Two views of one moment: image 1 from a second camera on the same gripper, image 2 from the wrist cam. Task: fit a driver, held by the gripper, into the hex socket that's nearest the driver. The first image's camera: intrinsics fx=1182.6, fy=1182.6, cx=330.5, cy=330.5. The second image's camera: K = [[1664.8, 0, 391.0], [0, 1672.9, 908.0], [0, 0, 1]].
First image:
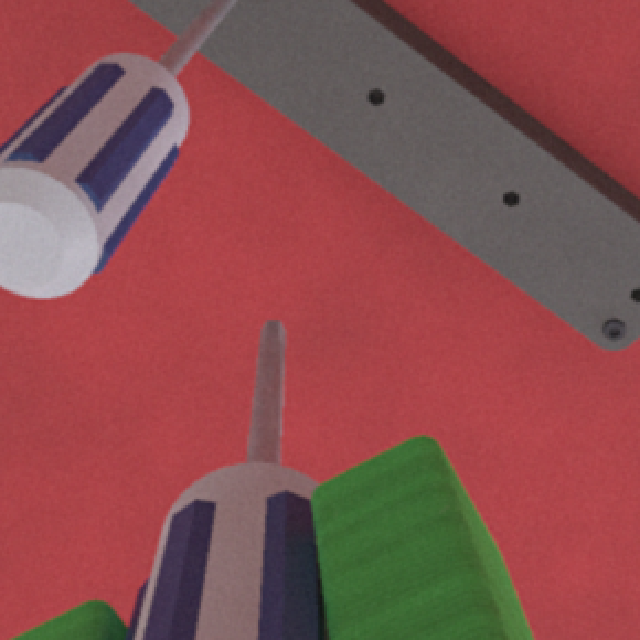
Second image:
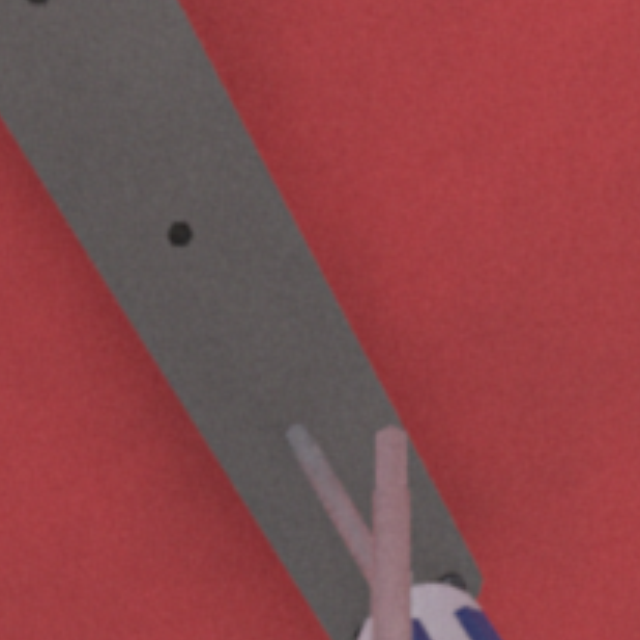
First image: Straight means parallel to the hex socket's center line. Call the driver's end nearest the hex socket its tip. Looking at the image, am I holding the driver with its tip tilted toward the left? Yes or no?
Yes
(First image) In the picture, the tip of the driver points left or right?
left
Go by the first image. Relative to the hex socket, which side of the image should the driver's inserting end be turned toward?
Right
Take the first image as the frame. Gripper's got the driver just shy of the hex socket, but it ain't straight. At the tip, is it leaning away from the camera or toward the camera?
Away
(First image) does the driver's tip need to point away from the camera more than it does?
no
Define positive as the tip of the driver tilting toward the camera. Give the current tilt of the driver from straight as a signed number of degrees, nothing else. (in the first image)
-18
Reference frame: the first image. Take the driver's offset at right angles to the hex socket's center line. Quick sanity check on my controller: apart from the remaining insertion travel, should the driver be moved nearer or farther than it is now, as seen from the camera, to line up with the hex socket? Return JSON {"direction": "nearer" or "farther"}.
{"direction": "nearer"}
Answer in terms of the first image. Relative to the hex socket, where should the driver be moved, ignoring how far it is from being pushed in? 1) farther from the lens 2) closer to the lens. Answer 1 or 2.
2
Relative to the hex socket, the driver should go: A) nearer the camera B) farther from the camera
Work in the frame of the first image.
A
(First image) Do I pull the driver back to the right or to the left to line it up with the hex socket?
right
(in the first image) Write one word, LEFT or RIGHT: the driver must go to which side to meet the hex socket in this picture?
RIGHT
